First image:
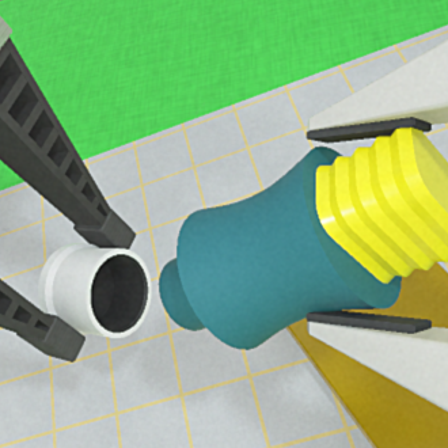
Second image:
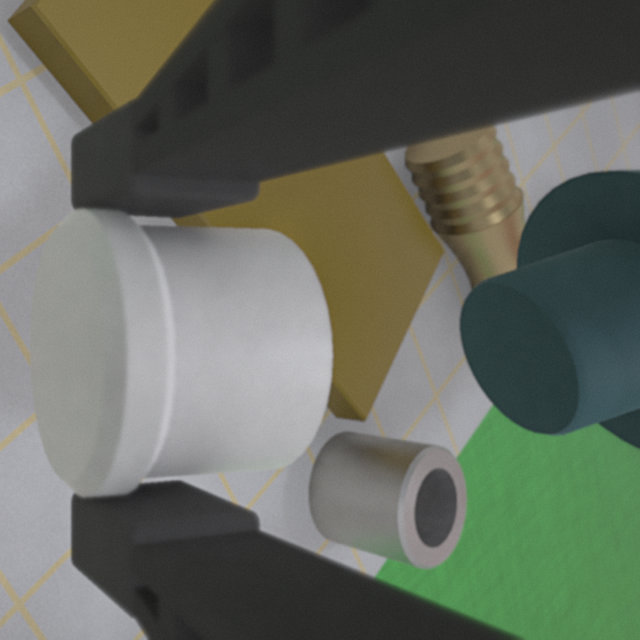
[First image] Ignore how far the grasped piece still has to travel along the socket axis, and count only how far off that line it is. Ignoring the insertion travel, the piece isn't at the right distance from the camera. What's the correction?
Move it farther from the camera.
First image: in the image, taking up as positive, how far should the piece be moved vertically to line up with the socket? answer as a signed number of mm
-1 mm
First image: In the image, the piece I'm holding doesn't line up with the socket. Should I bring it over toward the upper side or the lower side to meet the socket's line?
lower
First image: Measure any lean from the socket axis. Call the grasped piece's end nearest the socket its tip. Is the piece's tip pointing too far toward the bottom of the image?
Yes
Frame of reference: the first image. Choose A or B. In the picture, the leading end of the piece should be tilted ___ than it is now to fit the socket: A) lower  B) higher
B
